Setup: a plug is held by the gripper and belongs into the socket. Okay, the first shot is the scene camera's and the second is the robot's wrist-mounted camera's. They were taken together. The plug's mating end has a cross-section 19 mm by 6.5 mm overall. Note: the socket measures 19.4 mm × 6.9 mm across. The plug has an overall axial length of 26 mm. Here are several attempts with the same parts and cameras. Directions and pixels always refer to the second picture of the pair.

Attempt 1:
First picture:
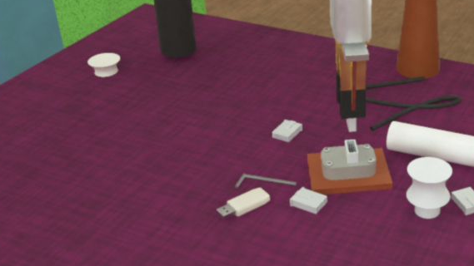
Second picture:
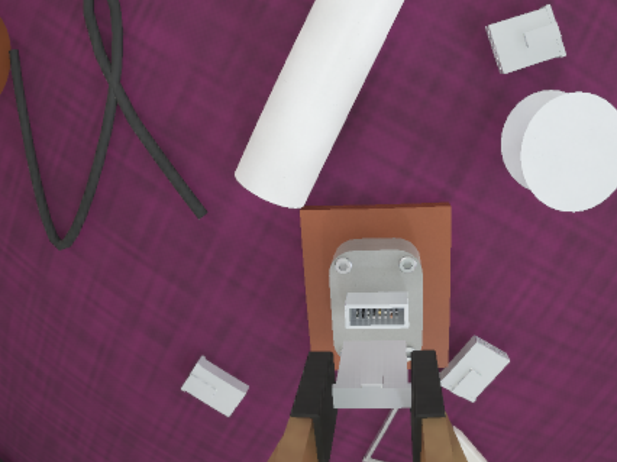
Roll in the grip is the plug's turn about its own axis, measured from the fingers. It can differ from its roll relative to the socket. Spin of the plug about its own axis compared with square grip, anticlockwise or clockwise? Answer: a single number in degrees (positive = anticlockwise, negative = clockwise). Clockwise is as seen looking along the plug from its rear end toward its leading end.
0
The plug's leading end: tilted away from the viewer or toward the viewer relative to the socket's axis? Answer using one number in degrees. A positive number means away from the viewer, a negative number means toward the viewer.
0
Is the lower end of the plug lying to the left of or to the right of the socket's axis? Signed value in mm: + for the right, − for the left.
0

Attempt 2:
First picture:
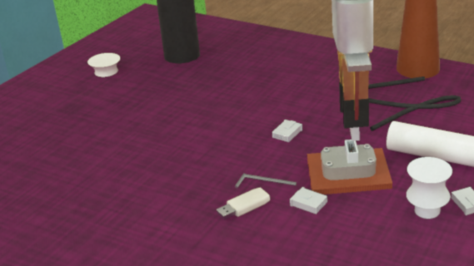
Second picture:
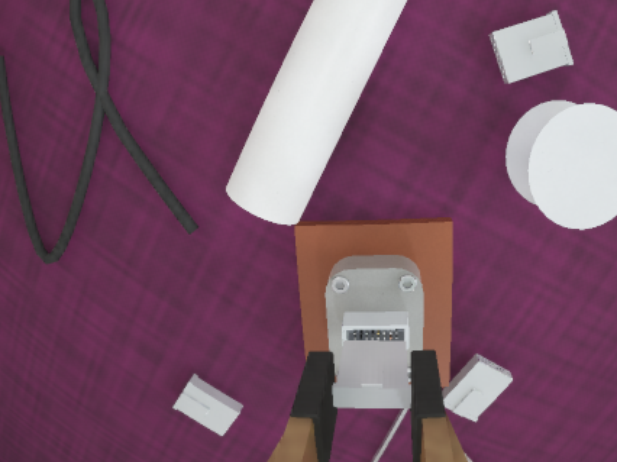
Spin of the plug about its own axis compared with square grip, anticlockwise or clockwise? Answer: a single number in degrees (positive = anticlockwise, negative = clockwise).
-2
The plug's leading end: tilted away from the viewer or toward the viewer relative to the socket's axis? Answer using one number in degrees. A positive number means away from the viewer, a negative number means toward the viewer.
-1
